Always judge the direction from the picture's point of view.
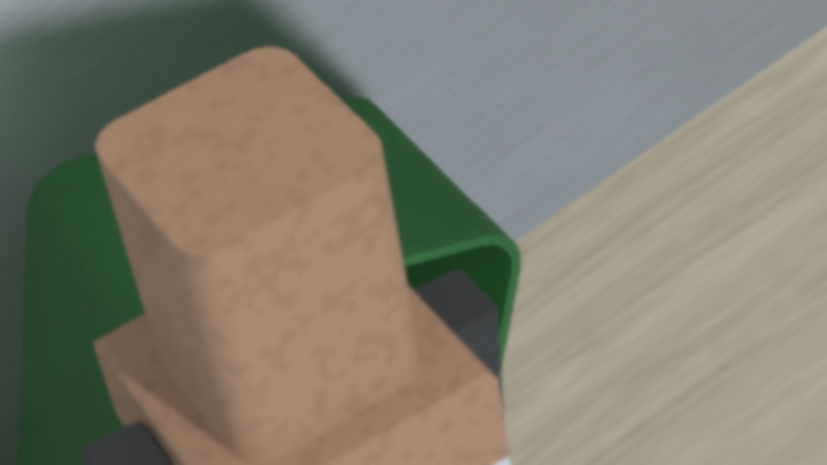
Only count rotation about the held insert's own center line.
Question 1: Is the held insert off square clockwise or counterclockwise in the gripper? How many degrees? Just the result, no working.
1 degree counterclockwise
